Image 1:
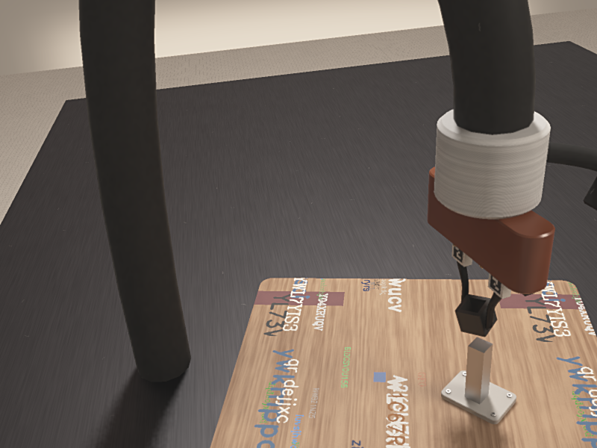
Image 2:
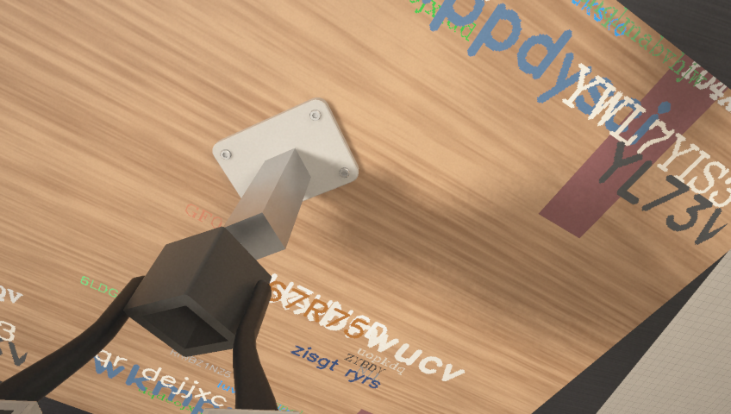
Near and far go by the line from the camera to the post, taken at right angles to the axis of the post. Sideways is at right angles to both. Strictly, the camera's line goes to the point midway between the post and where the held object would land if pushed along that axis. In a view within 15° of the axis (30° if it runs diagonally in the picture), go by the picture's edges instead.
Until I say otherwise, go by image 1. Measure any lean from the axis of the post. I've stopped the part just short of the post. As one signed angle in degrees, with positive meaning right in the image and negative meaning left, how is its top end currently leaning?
-15°

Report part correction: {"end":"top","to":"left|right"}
{"end":"top","to":"right"}

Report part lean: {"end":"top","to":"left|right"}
{"end":"top","to":"left"}

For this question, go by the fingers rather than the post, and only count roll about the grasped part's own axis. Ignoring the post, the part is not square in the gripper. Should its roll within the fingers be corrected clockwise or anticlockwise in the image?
Clockwise

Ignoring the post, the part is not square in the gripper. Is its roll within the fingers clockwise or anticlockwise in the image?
Anticlockwise

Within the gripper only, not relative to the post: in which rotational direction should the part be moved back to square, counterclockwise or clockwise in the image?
Clockwise

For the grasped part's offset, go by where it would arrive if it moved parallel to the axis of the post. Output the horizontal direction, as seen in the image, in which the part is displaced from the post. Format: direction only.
left

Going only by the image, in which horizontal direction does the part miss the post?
Leftward

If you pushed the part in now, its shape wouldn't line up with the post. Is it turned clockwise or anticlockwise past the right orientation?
It's turned anticlockwise past it.

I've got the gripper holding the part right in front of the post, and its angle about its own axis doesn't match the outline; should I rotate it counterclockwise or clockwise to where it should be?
Rotate it 2° clockwise.

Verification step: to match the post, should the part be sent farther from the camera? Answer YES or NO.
NO

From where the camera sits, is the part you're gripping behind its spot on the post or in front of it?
Behind

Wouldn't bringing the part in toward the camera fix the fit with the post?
Yes
